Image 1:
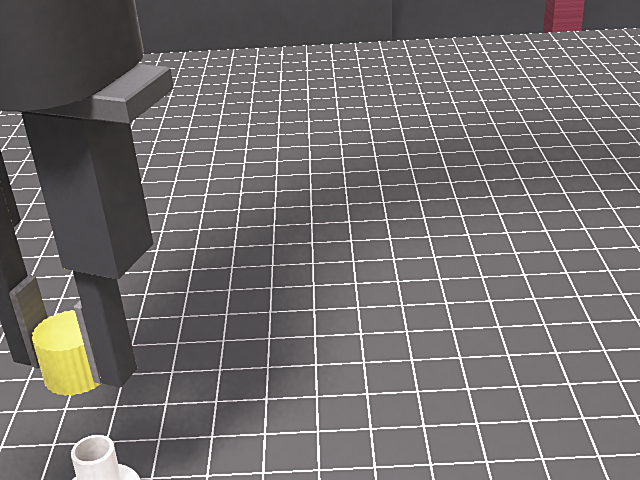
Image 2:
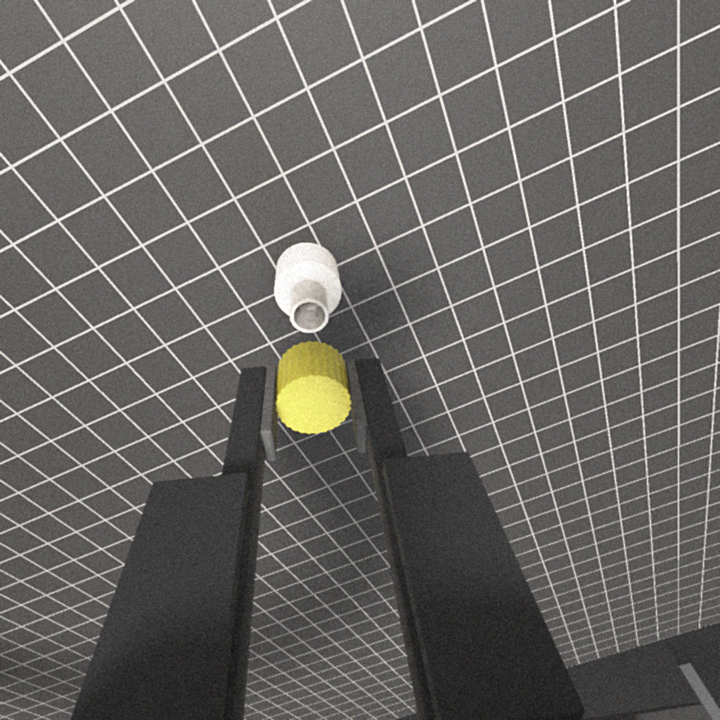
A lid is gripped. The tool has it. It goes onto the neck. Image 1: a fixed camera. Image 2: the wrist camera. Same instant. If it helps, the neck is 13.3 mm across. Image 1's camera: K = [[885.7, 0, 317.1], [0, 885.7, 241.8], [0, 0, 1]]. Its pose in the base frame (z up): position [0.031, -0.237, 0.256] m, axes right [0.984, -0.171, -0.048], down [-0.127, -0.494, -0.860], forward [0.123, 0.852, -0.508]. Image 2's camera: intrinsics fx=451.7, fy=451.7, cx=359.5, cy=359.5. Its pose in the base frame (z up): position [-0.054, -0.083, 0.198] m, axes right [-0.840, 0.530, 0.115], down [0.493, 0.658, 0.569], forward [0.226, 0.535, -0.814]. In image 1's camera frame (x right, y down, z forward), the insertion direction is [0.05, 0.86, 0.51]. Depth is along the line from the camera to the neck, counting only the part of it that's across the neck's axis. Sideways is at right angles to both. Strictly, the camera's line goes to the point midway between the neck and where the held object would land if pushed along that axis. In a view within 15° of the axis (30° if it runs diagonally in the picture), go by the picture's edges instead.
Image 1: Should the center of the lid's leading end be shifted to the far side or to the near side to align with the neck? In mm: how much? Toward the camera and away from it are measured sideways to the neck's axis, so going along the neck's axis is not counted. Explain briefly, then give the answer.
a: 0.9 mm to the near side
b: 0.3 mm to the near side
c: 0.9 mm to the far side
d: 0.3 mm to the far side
Image 1: leading end at (77, 373), neck at (92, 449)
Image 2: leading end at (312, 369), neck at (309, 316)
Let g be the gap along the axis, d the offset away from image 1's camera, and s the offset to the right in image 1
s ≈ 0.9 mm
In image 1 it looks 22.6 mm out along the axis: 0.75 g + 0.66 d = 22.6
In image 2 it looks 0.0 mm across the axis (right is positive): 0.7 d - 0.71 s = 0.0
Solving: g = 29.3 mm, d = 0.9 mm
=> a

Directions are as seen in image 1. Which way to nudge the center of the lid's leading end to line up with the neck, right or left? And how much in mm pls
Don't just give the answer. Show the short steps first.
Leading end at (77, 373), neck at (92, 449)
Gap along the axis ≈ 29.3 mm
Pushed straight on, it lands at (94, 446)
Its miss has a component of 2.9 px right
Scale that way ≈ 3.32 px/mm
Offset = 2.9 / 3.32 = 0.9 mm
=> Left, 0.9 mm
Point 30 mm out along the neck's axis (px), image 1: (74, 374)
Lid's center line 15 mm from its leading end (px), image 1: (67, 333)
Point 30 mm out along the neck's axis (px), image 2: (311, 367)
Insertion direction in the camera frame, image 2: [-0.12, -0.57, 0.81]
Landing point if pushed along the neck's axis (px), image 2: (309, 319)
